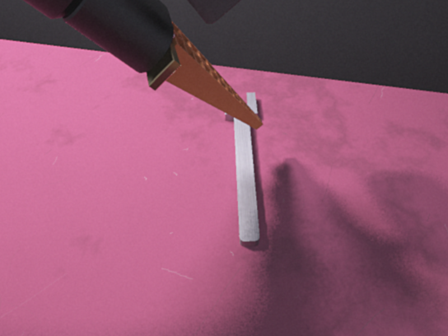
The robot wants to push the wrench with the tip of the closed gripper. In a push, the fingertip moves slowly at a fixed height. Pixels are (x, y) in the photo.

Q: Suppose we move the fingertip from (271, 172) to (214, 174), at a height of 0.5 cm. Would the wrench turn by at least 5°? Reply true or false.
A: true

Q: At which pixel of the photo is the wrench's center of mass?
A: (243, 150)

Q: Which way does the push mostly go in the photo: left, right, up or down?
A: left
